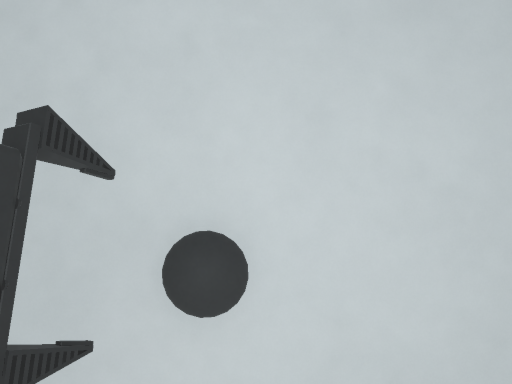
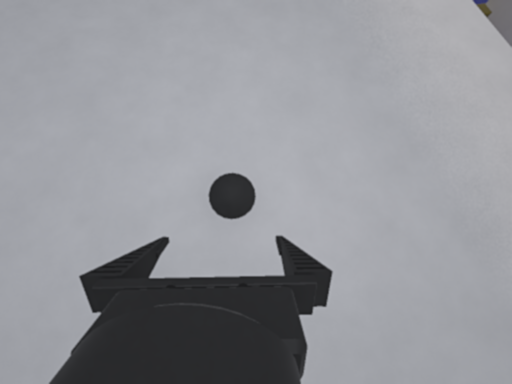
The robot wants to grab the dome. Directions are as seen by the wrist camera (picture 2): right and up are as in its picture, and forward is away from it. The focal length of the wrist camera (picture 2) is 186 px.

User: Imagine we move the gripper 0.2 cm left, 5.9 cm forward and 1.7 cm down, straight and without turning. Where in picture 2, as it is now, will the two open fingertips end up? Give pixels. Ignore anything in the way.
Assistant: (192, 241) and (267, 240)

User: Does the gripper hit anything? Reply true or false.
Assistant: true

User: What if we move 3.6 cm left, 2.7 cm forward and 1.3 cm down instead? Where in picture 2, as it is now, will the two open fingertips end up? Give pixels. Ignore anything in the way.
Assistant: (143, 245) and (233, 244)

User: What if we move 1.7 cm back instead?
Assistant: (157, 245) and (278, 244)
